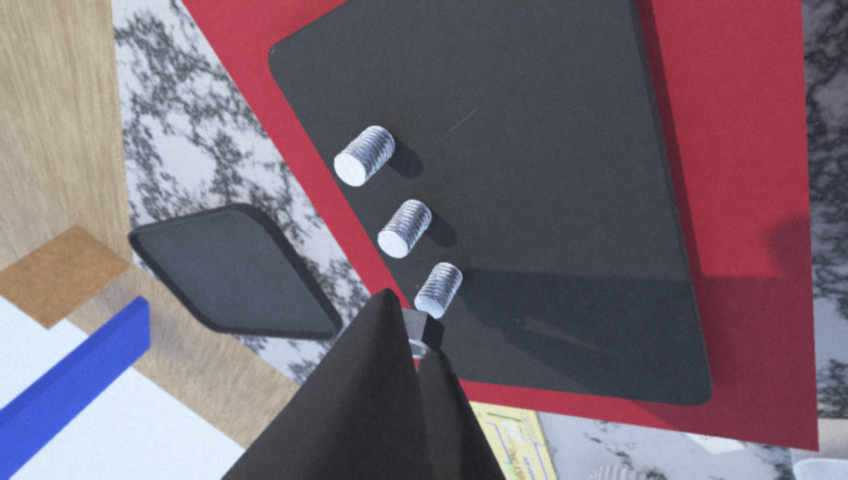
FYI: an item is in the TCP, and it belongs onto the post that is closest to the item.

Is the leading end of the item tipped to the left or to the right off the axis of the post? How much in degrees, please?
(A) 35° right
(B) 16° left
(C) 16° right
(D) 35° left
B

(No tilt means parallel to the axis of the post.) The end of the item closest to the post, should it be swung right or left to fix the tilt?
It should be swung right.

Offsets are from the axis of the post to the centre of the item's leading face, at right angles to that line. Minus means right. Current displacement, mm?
2.0 mm

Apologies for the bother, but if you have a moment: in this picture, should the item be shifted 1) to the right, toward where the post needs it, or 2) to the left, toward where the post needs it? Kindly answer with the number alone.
1

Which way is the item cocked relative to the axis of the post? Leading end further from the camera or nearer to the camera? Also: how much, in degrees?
12° nearer

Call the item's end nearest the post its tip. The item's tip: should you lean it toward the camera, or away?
away

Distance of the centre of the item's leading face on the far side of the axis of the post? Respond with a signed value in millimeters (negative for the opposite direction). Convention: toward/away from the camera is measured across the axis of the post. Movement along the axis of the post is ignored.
-2.9

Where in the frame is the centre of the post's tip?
(428, 307)

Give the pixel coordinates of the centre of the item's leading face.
(413, 319)

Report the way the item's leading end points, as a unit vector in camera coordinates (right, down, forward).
[0.23, -0.84, 0.49]

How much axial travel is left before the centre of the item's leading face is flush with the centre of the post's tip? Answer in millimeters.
8.3 mm

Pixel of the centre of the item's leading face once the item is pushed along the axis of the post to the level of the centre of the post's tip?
(425, 299)
